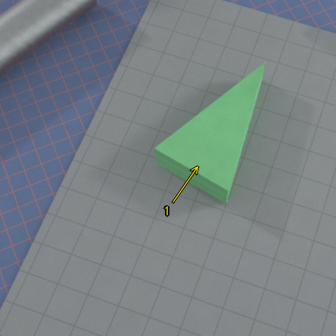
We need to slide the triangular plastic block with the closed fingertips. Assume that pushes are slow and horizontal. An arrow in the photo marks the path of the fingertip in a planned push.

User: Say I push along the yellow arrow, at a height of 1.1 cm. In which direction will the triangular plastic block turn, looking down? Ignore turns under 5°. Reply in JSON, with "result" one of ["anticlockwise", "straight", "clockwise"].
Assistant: {"result": "straight"}
